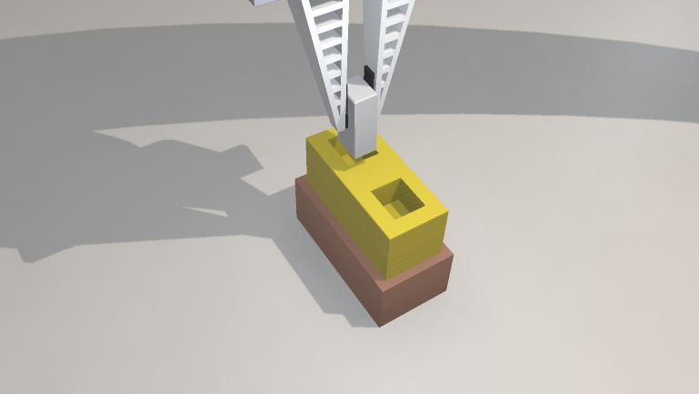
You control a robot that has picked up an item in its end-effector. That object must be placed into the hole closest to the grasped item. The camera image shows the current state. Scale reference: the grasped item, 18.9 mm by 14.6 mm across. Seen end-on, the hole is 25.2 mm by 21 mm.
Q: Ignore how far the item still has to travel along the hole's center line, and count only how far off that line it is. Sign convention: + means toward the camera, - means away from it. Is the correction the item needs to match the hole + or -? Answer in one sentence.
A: The correction is -.

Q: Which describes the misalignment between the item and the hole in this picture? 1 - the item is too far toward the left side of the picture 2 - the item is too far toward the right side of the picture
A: 2

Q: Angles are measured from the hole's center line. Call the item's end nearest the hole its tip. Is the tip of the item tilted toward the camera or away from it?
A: away

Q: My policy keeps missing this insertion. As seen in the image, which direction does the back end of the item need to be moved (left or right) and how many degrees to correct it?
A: Right, 2 degrees
